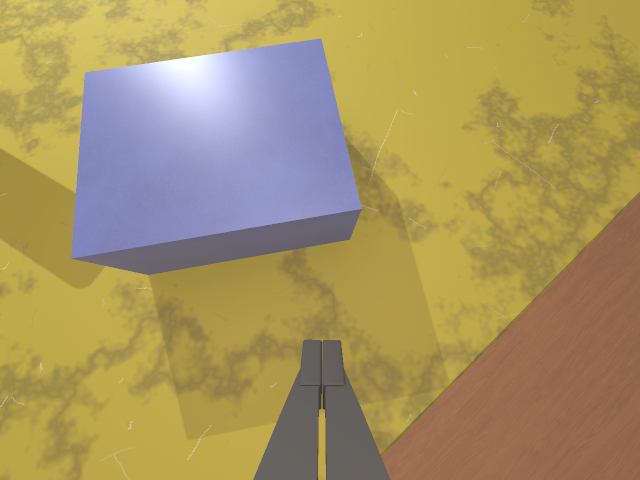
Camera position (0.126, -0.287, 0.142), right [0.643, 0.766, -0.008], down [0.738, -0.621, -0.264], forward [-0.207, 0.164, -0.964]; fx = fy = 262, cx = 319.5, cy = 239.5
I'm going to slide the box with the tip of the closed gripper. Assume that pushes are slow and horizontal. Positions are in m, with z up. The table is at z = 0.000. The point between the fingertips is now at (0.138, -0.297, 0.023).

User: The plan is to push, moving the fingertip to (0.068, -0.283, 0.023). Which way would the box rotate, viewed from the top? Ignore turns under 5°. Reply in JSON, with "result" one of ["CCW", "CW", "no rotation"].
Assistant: {"result": "no rotation"}
